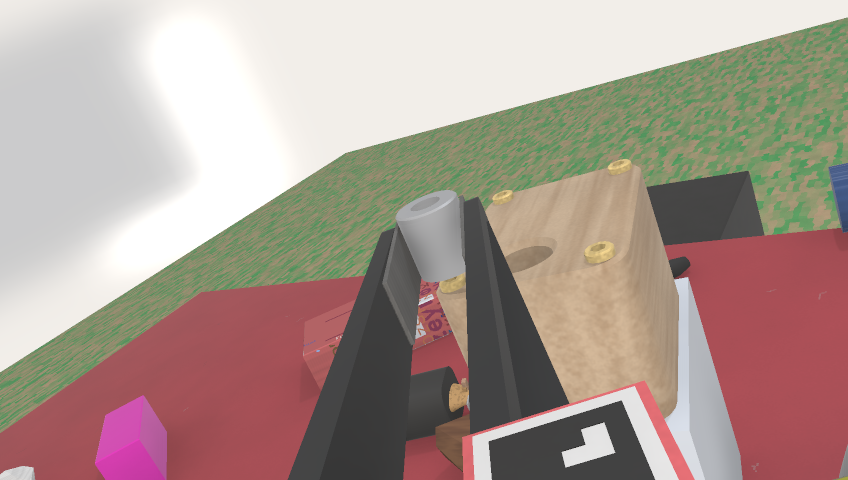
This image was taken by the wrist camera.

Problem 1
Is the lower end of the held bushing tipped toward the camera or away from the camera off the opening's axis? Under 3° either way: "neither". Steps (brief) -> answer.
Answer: If it were straight, the held bushing would be seen about 69° from end-on
It's seen about 69° from end-on
Its tail end leans 69 - 69 = 0°
Answer: neither

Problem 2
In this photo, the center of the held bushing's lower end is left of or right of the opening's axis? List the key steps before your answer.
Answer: Lower end at [450, 265], opening at [520, 255]
Gap along the axis ≈ 7.4 mm
Pushed straight in, it lands at [462, 294]
Its miss has a component of 68.2 px left
Scale that way ≈ 4.35 px/mm
Offset = 68.2 / 4.35 = 15.7 mm
Answer: Left

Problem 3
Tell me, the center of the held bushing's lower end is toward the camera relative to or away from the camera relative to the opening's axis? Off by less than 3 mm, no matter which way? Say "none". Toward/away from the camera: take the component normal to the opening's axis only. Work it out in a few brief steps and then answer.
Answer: Lower end at [450, 265], opening at [520, 255]
Gap along the axis ≈ 7.4 mm
Pushed straight in, it lands at [462, 294]
Its miss has a component of 15.2 px toward the camera
Scale that way ≈ 1.71 px/mm
Offset = 15.2 / 1.71 = 8.9 mm
Answer: Toward

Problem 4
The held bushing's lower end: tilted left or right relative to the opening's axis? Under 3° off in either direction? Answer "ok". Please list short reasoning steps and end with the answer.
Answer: Lower end at [450, 265]
10 mm back along its center line: [434, 225]
If it were straight, that would be at [434, 225]
The difference has a component of 0.0 px right
At about 4.61 px/mm, that's 0.0 / 4.61 = 0.0 mm
Its tail end leans asin(0.0 / 10) = 0° that way
Answer: ok

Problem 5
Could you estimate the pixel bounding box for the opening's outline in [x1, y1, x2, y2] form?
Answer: [491, 240, 550, 270]

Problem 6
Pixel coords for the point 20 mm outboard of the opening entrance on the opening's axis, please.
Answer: [491, 178]

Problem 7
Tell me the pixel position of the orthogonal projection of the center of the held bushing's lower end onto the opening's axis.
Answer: [510, 227]

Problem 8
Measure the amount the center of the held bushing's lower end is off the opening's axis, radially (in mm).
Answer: 18.0
